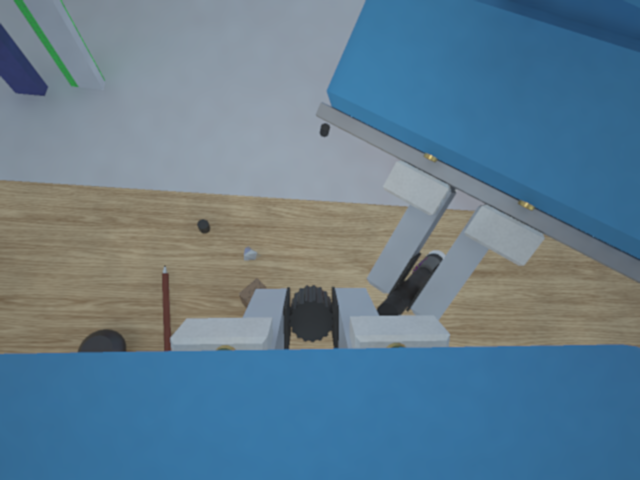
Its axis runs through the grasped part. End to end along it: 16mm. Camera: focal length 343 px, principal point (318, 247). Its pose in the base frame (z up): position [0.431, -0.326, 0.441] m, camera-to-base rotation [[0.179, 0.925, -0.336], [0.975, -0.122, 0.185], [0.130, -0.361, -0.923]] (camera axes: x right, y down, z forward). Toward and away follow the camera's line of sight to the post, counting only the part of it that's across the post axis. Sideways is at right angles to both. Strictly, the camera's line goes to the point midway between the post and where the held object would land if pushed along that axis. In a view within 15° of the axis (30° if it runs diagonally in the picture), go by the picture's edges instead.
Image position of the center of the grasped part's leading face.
(311, 303)
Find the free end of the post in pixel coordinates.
(387, 313)
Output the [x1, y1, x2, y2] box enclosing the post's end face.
[376, 302, 398, 324]
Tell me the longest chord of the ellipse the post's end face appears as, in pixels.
23 px
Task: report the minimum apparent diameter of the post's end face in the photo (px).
20 px
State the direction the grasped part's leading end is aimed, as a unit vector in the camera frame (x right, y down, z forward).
[-0.02, -0.21, 0.98]
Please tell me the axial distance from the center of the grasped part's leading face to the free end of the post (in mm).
4 mm
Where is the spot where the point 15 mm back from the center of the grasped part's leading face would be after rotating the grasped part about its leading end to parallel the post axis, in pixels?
(289, 317)
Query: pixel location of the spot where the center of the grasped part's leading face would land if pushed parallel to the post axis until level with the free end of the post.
(316, 300)
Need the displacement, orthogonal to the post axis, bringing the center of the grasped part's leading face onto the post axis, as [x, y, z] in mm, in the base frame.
[11.2, 21.4, 14.5]
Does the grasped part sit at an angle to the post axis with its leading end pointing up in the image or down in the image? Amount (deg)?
Up, 21°
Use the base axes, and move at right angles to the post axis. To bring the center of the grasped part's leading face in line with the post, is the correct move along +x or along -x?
+x
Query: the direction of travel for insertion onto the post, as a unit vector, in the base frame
[-0.36, 0.64, -0.68]
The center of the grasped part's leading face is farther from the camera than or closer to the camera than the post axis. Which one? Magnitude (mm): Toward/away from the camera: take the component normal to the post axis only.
Farther, 20 mm
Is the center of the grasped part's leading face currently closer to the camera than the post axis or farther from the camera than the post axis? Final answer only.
Farther
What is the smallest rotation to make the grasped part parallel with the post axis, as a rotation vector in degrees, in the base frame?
[24, -4, -17]
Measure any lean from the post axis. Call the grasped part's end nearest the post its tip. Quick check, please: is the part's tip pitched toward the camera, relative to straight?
No
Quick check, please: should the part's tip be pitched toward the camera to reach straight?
Yes
